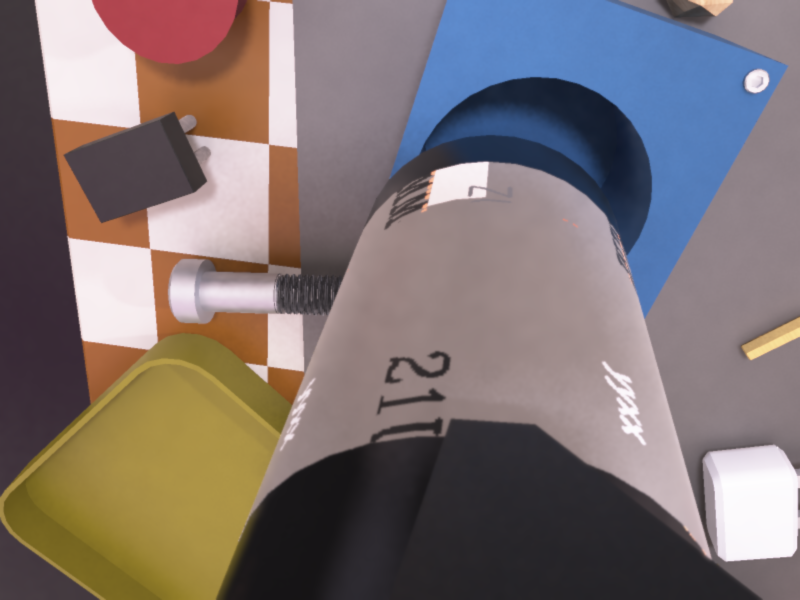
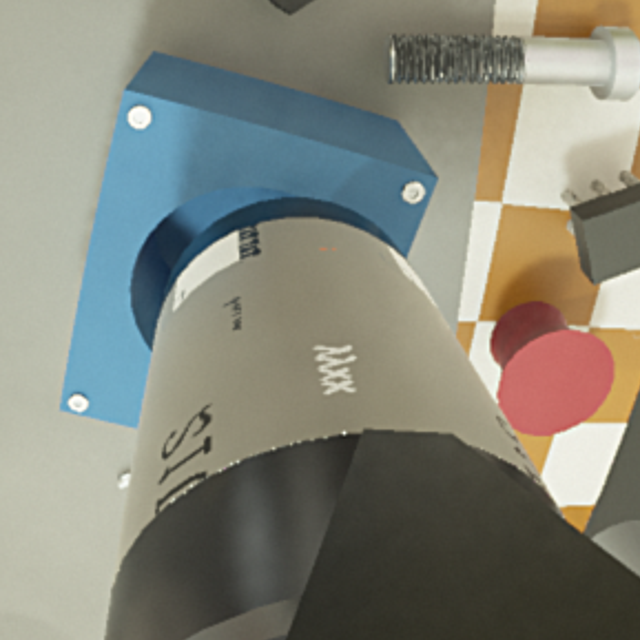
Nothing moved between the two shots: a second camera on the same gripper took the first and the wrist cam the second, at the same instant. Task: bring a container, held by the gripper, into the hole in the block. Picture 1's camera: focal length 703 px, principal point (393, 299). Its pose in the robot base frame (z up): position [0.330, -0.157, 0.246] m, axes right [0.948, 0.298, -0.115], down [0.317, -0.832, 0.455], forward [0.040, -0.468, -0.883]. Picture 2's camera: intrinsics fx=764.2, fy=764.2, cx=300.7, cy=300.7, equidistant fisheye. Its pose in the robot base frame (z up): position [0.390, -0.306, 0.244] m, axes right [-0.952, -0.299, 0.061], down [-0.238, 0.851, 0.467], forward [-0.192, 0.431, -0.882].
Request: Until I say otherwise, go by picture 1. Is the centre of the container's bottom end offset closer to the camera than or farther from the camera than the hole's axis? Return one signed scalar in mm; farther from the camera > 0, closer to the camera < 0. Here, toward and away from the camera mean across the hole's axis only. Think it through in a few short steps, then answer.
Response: Picture 1: leading end at (488, 253), hole at (528, 199)
Picture 2: leading end at (290, 320), hole at (247, 298)
Let g be the gap along the axis, d the offset away from picture 1's camera, and s the offset to the right in picture 1
s ≈ -11.5 mm
In picture 1 it looks 11.4 mm out along the axis: 0.33 g + 0.94 d + 0.08 s = 11.4
In picture 2 it looks 5.1 mm out along the axis: 0.46 g - 0.87 d + 0.17 s = 5.1
Solving: g = 24.1 mm, d = 4.6 mm
Final answer: 4.6
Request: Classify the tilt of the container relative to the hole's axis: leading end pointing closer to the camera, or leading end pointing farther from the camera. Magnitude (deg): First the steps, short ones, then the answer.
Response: Leading end at (488, 253)
50 mm back along its center line: (480, 379)
If it were straight, that would be at (489, 360)
The difference has a component of 18.9 px farther from the camera
At about 4.52 px/mm, that's 18.9 / 4.52 = 4.2 mm
Its tail end leans asin(4.2 / 50) = 5° that way, so its leading end points closer to the camera
Final answer: 5° closer
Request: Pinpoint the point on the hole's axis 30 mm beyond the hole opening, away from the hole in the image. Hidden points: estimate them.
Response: (535, 241)
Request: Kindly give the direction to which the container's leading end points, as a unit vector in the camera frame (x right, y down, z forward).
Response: [0.14, -0.53, 0.84]
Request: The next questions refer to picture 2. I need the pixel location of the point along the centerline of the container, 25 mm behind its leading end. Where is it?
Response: (300, 368)
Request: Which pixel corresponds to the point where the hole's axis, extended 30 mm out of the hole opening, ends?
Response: (247, 357)
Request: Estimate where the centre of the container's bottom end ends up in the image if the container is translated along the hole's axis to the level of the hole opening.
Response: (286, 276)
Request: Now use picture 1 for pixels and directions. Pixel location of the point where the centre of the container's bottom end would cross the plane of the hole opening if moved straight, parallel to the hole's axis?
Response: (488, 219)
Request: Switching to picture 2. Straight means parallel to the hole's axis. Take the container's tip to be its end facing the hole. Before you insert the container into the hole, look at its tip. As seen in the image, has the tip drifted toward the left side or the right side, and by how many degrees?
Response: The left side, 2 degrees
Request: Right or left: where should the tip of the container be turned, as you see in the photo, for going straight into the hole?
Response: right
